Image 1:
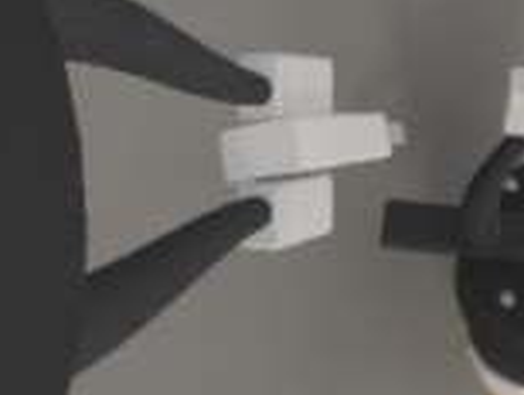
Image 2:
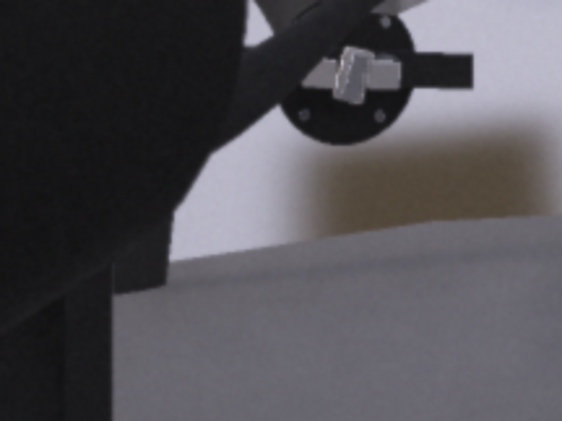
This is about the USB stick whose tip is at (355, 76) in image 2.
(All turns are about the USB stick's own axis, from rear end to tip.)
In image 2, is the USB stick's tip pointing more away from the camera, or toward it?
toward
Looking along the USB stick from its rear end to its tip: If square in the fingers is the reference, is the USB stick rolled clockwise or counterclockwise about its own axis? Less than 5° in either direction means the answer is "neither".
counterclockwise
